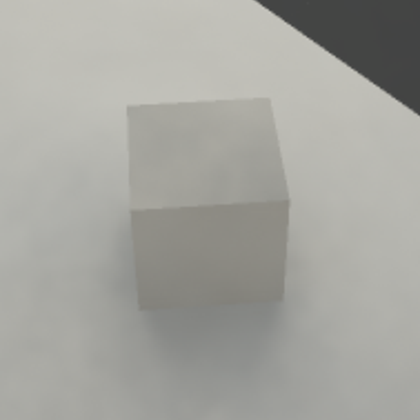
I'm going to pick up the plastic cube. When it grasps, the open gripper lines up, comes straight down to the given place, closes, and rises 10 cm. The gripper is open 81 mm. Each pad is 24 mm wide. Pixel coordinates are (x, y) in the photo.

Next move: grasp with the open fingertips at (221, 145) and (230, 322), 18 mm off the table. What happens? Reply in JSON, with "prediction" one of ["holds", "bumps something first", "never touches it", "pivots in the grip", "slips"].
{"prediction": "holds"}
